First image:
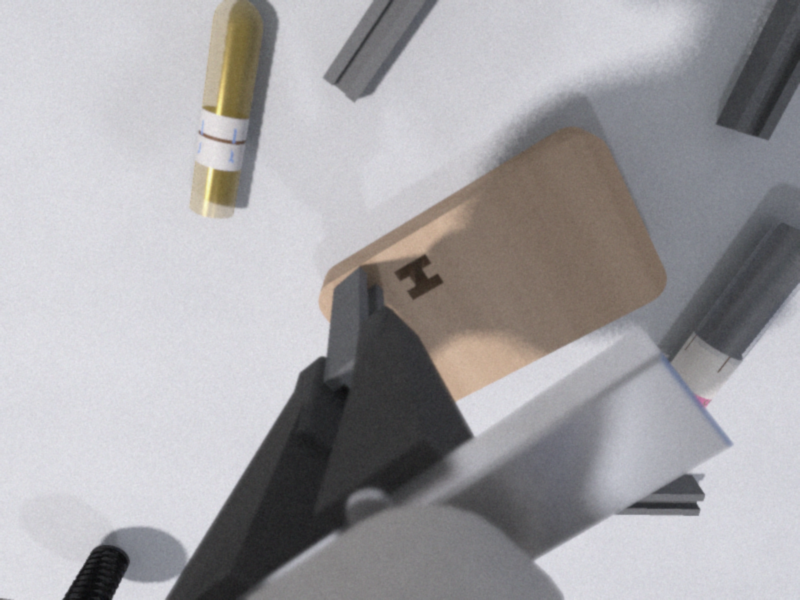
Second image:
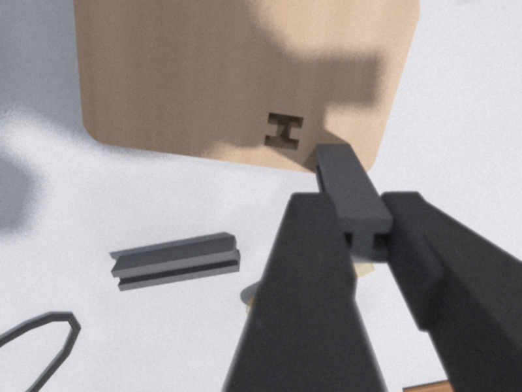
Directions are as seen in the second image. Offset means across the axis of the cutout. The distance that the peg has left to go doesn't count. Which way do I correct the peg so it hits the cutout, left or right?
left

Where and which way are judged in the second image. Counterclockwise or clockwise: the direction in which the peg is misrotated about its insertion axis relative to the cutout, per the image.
counterclockwise

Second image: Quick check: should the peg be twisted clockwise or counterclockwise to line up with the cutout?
clockwise

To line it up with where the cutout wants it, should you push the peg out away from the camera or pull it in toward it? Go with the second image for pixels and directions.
Pull in

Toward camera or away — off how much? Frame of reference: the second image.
13.0 mm away from the camera.

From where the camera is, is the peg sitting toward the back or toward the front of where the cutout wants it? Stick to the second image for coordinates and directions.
back

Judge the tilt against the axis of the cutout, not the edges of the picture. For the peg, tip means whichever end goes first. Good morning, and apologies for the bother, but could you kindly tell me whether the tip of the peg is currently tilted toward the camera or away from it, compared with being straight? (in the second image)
Away

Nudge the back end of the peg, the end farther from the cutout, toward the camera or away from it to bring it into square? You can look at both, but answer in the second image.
Away from it

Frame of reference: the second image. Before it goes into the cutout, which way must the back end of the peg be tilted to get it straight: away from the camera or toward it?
The back end must be tilted 3° away from the camera.
